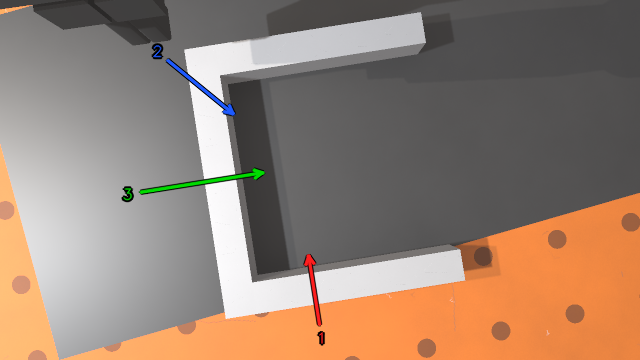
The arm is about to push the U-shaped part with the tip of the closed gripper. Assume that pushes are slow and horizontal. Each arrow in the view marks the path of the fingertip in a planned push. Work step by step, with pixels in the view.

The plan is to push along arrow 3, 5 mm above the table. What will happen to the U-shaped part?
Center of mass: (293, 170)
Path: (141, 192) to (262, 172)
Looking along the push, its line passes 2 mm left of the center of mass.
That leaves almost no lever to turn it.
Answer: It slides along with almost no turn.
